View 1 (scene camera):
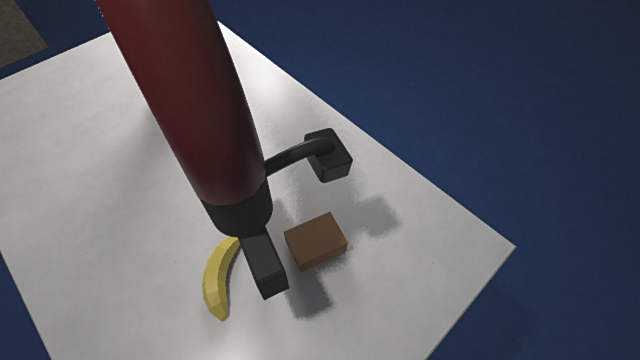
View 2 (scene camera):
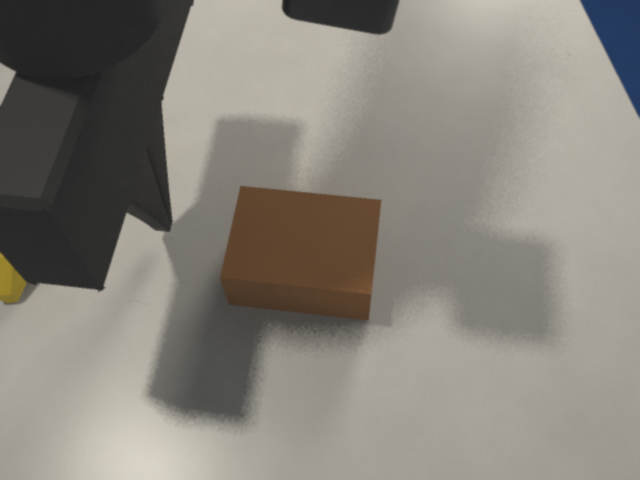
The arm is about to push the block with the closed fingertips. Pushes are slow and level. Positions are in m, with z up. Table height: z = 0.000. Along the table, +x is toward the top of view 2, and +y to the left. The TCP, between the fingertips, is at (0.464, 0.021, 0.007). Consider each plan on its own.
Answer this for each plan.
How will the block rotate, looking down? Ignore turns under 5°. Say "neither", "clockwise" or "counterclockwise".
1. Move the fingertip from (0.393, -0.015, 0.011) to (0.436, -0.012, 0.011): clockwise
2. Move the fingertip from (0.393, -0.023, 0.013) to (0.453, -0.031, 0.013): clockwise
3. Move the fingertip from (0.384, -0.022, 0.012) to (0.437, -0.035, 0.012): clockwise
